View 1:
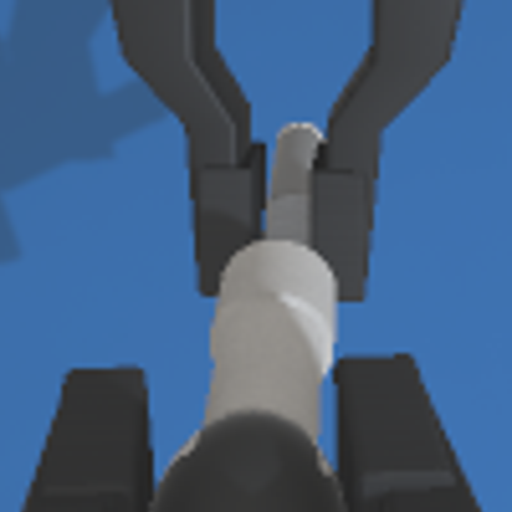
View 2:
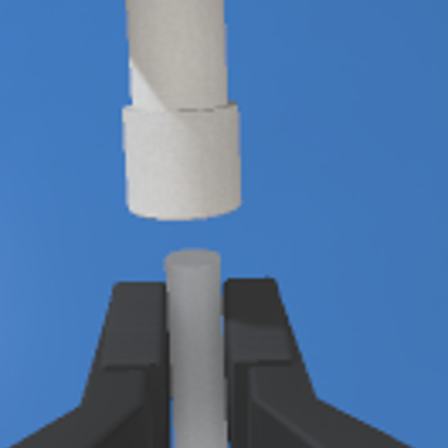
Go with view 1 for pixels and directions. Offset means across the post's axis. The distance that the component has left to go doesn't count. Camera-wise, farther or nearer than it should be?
Nearer
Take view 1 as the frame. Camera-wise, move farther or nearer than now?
Farther
